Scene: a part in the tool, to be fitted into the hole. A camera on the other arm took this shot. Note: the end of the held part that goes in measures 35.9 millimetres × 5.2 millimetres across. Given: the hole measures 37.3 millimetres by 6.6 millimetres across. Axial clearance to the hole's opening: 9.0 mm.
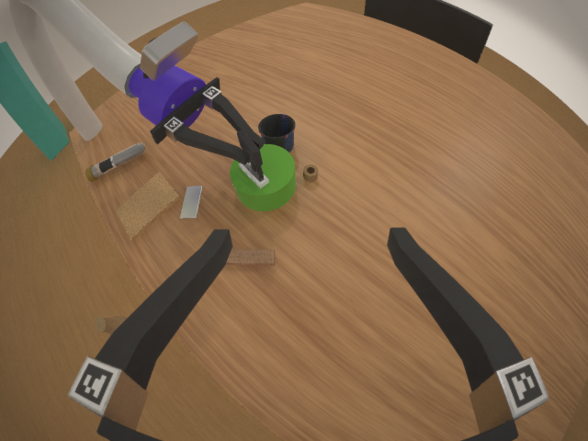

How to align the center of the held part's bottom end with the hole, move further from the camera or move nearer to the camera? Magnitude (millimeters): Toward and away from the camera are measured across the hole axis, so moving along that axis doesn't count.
further, 5 mm
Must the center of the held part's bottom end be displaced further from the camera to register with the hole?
yes
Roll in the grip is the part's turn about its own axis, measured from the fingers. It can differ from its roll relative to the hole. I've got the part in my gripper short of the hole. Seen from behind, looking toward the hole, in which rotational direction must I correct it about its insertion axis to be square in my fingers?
Counter-clockwise
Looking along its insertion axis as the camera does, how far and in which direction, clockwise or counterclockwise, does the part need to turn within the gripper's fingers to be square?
It needs to turn 23.1° counterclockwise in the fingers.
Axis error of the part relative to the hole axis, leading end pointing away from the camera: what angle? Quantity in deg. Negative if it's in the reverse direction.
0.0
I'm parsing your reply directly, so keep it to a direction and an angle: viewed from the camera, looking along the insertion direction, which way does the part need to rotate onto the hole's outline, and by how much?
counterclockwise 7.2°
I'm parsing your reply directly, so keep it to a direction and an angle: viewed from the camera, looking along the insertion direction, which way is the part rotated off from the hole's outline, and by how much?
clockwise 7.2°
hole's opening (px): (253, 171)
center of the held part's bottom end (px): (255, 169)
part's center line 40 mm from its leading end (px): (248, 145)
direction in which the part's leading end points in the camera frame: [0.04, 0.45, 0.89]
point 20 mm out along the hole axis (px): (250, 160)
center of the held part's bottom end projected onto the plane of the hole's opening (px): (256, 174)
